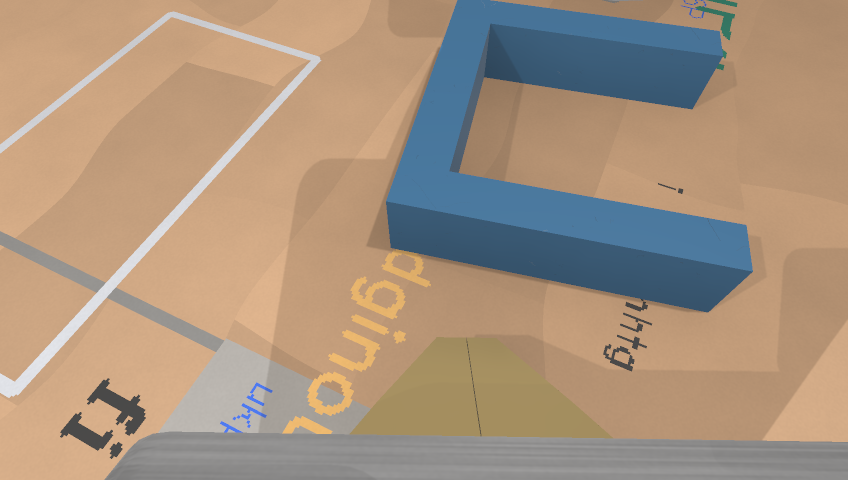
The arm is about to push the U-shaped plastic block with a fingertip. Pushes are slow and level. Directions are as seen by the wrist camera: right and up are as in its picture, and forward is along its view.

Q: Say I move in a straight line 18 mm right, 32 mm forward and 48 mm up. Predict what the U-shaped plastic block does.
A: It slides along with almost no turn.

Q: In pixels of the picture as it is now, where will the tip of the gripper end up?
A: [513, 186]

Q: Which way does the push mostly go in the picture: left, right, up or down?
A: up
